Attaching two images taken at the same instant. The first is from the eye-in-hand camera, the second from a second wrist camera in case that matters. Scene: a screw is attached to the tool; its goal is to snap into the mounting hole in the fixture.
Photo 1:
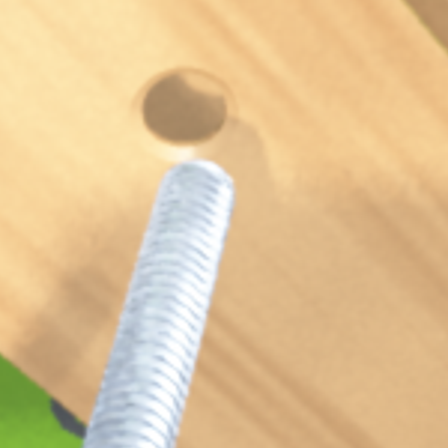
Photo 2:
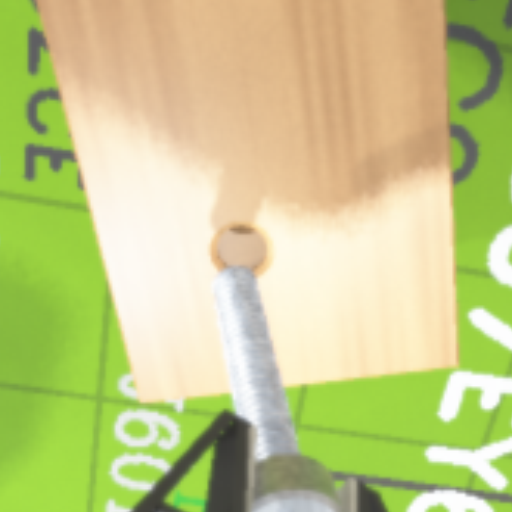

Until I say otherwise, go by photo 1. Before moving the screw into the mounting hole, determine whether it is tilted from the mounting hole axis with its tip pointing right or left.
Right
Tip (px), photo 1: (198, 189)
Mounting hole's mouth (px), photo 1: (184, 115)
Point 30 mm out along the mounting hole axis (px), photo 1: (189, 350)
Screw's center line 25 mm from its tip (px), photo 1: (142, 397)
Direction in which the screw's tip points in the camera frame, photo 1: [0.17, -0.70, 0.70]
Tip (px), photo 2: (235, 283)
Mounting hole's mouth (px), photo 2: (242, 251)
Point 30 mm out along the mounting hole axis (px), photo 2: (237, 369)
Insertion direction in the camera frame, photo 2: [-0.04, -0.61, 0.79]
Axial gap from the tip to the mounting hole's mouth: 10.4 mm
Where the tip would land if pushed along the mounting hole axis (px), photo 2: (236, 247)
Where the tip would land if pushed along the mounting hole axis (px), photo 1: (196, 117)

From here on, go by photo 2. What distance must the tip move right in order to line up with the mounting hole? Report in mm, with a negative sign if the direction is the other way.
0.8

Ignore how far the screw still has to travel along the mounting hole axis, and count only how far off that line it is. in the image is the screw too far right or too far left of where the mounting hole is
too far left
